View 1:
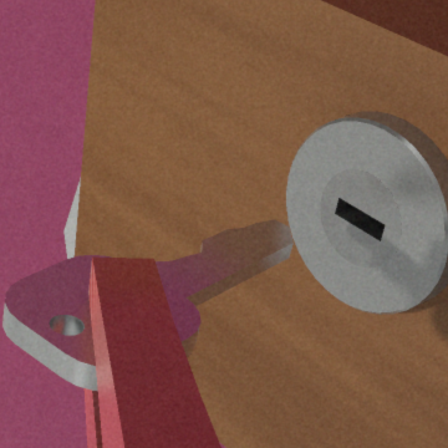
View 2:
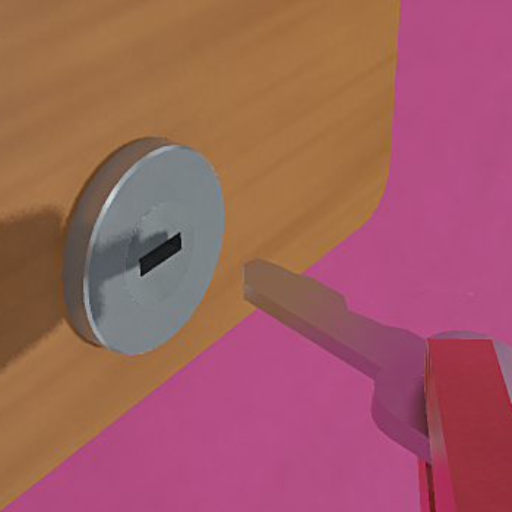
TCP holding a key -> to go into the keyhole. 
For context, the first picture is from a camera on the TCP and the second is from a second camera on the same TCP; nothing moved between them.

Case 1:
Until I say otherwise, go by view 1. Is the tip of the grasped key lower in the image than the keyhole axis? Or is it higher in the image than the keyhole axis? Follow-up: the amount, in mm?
2.5 mm higher

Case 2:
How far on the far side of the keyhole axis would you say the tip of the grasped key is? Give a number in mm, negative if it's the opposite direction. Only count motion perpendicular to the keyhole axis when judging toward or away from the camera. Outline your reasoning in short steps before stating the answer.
View 1: leading end at [280, 230], keyhole at [359, 219]
View 2: leading end at [249, 269], keyhole at [160, 253]
Let g be the gap along the axis, d the offset away from view 1's camera, and s the offset downward in view 1
s ≈ -2.5 mm
In view 1 it looks 9.9 mm out along the axis: 0.7 g + 0.71 d + 0.01 s = 9.9
In view 2 it looks -2.3 mm across the axis (down is positive): -0.99 d - 0.11 s = -2.3
Solving: g = 11.5 mm, d = 2.6 mm
=> +2.6

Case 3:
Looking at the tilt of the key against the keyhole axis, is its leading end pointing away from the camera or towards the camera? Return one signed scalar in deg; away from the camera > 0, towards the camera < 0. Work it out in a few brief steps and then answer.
If it were straight, the key would be seen about 48° from end-on
It's seen about 39° from end-on
Its back end leans 48 - 39 = 9° towards the camera, so its leading end points away from the camera
=> +9

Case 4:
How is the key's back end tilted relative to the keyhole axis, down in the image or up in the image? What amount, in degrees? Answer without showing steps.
3 deg down

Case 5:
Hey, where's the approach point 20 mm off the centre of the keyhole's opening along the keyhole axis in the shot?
[251, 262]

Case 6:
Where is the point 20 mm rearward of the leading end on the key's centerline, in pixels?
[184, 277]

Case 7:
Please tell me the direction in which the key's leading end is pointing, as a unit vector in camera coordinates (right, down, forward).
[0.75, -0.36, 0.56]

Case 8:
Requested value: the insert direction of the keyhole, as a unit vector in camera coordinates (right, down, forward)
[0.84, -0.33, 0.42]

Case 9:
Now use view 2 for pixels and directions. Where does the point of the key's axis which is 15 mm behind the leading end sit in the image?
[338, 322]

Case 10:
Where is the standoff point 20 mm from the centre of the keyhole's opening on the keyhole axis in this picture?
[289, 303]

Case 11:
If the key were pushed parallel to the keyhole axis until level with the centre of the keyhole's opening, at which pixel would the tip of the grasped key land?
[178, 242]

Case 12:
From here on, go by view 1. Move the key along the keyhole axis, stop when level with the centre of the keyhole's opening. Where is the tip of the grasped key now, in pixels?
[340, 207]
